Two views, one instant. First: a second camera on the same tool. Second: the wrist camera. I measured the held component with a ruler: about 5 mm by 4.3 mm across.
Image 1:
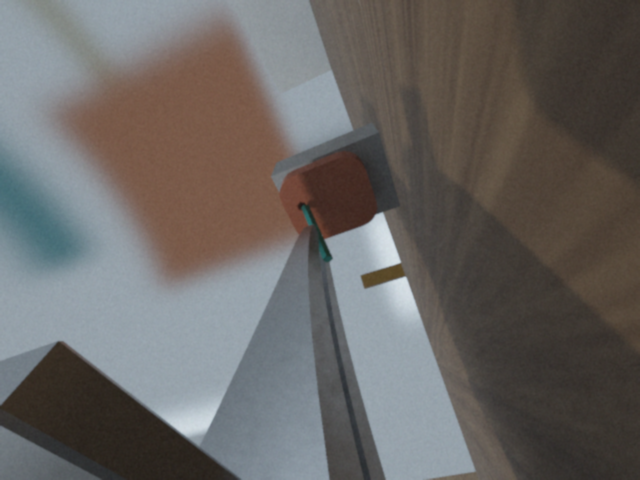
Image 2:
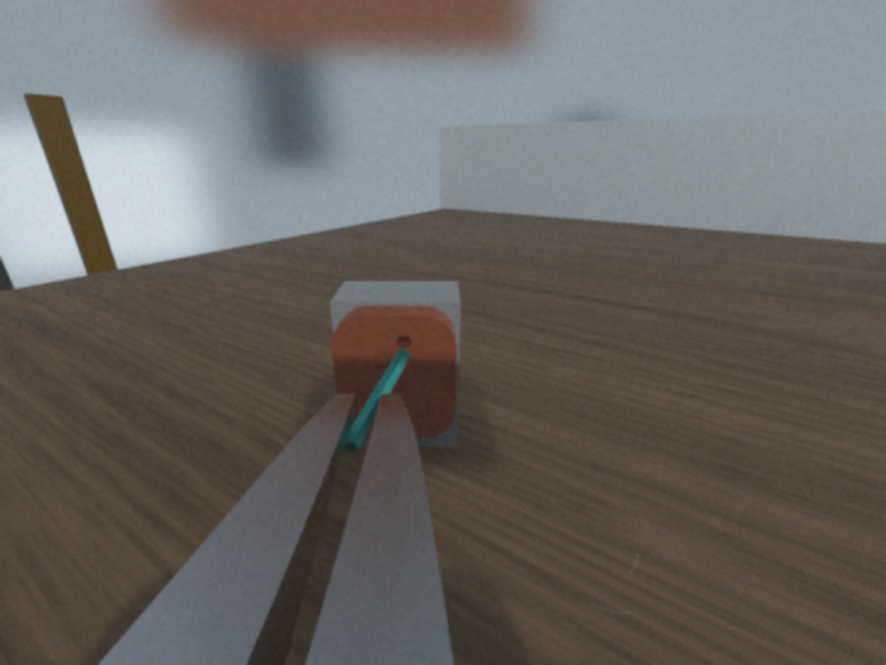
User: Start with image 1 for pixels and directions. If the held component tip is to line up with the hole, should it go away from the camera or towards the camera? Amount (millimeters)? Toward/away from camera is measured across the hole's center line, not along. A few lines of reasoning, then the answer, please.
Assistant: Image 1: tip at (305, 207), hole at (302, 206)
Image 2: tip at (404, 353), hole at (403, 343)
Let g be the gap along the axis, d the offset away from image 1's camera, and s the offset to the right in image 1
s ≈ 1.8 mm
In image 1 it looks 0.4 mm out along the axis: 0.43 g + 0.9 d - 0.01 s = 0.4
In image 2 it looks 3.3 mm out along the axis: 0.42 g - 0.27 d + 0.87 s = 3.3
Solving: g = 3.4 mm, d = -1.2 mm
=> 1.2 mm away
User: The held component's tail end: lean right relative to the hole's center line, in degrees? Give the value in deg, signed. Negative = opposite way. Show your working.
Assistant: Tip at (305, 207)
30 mm back along its center line: (321, 243)
If it were straight, that would be at (302, 235)
The difference has a component of 19.4 px right
At about 2.13 px/mm, that's 19.4 / 2.13 = 9.1 mm
Its tail end leans asin(9.1 / 30) = 18° that way, so its tip points left
=> 18
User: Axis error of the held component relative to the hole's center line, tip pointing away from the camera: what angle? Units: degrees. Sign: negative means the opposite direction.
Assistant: -9
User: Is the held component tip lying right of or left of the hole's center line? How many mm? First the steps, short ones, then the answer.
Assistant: Tip at (305, 207), hole at (302, 206)
Gap along the axis ≈ 3.5 mm
Pushed straight in, it lands at (305, 204)
Its miss has a component of 3.2 px right
Scale that way ≈ 1.8 px/mm
Offset = 3.2 / 1.8 = 1.8 mm
=> 1.8 mm right
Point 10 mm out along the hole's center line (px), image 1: (301, 214)
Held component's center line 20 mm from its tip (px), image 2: (380, 393)
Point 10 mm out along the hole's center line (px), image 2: (401, 356)
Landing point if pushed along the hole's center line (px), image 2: (404, 348)
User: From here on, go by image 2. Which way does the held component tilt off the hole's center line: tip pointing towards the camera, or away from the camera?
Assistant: Towards
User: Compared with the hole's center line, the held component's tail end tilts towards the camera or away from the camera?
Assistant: Away
